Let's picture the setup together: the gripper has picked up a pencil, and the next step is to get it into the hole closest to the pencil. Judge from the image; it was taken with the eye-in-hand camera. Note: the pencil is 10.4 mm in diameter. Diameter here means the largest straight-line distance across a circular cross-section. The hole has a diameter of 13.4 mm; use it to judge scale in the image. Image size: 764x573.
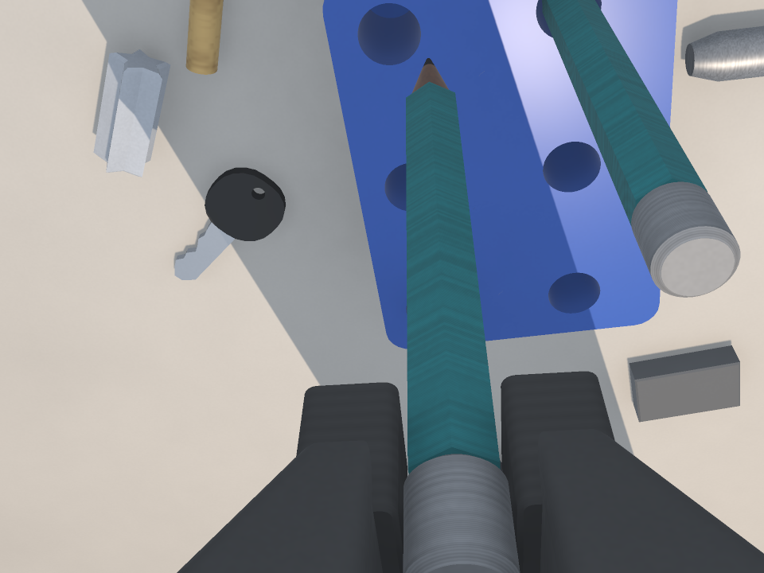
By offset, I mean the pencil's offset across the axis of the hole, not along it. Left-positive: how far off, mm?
-8.0 mm
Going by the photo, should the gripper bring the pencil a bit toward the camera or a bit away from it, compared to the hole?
A bit toward the camera, 2.8 mm.
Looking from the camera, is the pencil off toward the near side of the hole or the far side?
Far side
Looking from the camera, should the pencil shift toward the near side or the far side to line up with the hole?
Near side
